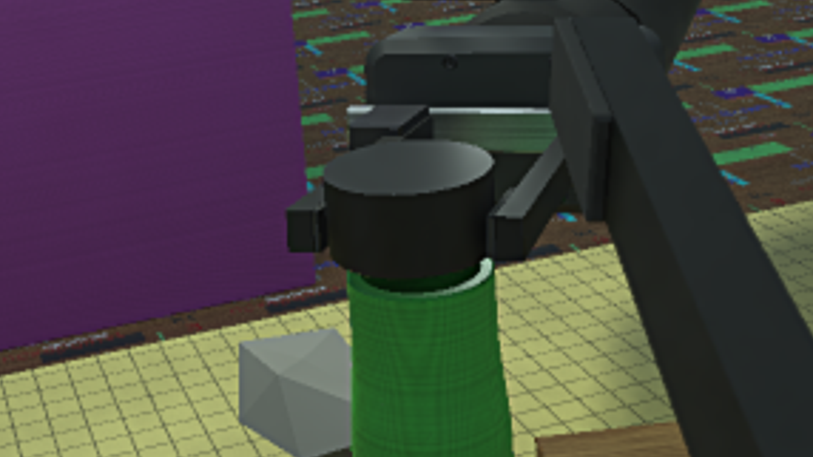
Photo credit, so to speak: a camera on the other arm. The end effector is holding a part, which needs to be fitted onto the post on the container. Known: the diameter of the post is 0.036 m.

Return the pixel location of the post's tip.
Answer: (420, 268)

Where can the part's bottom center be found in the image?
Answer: (413, 246)

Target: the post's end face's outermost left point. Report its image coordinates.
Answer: (349, 272)

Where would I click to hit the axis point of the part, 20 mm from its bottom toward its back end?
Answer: (407, 167)

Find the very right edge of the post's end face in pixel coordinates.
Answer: (491, 263)

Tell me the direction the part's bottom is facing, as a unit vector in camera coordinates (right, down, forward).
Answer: [0.08, 0.96, 0.26]

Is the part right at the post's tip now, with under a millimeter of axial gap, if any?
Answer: no

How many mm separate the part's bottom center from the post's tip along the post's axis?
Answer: 6.2 mm

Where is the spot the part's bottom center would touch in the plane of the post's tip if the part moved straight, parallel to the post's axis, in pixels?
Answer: (415, 270)

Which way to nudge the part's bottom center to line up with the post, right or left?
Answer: right

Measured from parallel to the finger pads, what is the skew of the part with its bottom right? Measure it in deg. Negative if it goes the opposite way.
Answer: 1

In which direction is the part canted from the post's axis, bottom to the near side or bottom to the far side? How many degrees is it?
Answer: 0°

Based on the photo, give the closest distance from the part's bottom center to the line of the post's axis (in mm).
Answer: 1.7 mm
